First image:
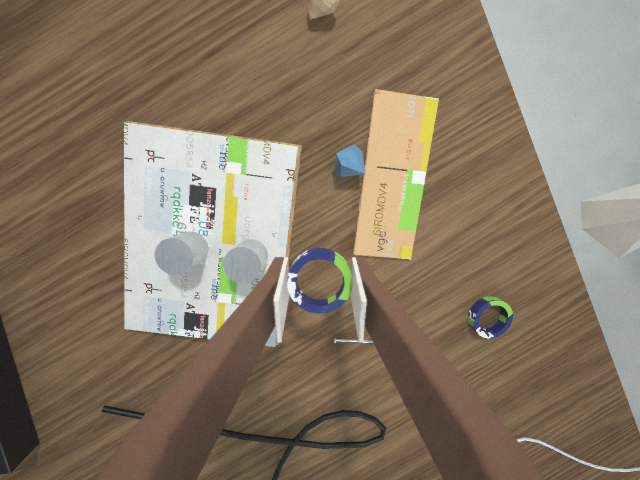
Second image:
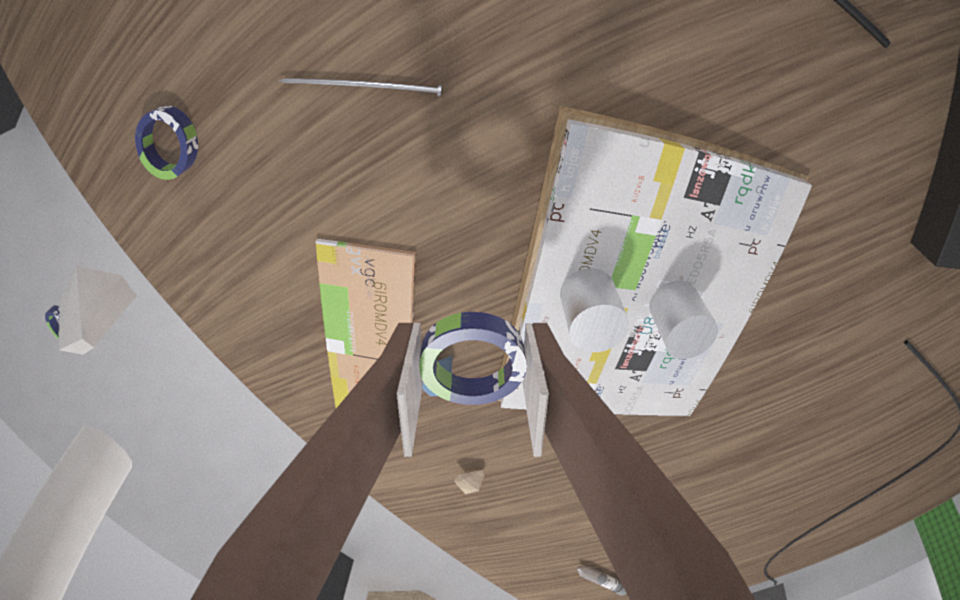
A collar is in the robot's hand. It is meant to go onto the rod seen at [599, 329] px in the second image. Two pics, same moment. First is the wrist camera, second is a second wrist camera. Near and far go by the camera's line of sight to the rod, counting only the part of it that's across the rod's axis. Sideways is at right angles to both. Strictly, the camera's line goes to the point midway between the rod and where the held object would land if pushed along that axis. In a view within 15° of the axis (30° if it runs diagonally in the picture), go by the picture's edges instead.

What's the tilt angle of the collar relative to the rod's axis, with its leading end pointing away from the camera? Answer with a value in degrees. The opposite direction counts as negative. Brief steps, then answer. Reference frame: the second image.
If it were straight, the collar would be seen about 43° from end-on
It's seen about 43° from end-on
Its tail end leans 43 - 43 = 0°
Answer: 0
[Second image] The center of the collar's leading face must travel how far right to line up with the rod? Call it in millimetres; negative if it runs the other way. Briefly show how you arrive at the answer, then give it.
Leading end at (472, 351), rod at (599, 329)
Gap along the axis ≈ 12.6 mm
Pushed straight on, it lands at (472, 324)
Its miss has a component of 125.0 px left
Scale that way ≈ 3.1 px/mm
Offset = 125.0 / 3.1 = 40.3 mm
Answer: 40.3
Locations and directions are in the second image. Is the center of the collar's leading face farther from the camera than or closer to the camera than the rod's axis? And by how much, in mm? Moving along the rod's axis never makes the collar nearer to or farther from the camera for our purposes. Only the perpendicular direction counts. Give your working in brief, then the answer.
The second image: leading end at (472, 351), rod at (599, 329)
The first image: leading end at (319, 277), rod at (241, 265)
Let g be the gap along the axis, d the offset away from the second image's camera, and s the offset to the right in the second image
s ≈ -40.3 mm
In the second image it looks -5.2 mm out along the axis: 0.68 g + 0.72 d + 0.14 s = -5.2
In the first image it looks -20.5 mm out along the axis: 0.38 g - 0.51 d + 0.77 s = -20.5
Solving: g = 12.6 mm, d = -11.3 mm
Answer: Closer, 11.3 mm
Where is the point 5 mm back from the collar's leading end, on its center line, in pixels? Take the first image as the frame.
(319, 281)
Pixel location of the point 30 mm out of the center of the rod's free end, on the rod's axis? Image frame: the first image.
(223, 285)
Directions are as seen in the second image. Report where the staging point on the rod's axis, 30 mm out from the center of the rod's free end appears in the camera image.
(620, 397)
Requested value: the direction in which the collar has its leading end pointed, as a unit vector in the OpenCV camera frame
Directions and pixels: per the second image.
[0.00, -0.59, 0.81]
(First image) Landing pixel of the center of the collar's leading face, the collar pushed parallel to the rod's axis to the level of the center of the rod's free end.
(319, 270)
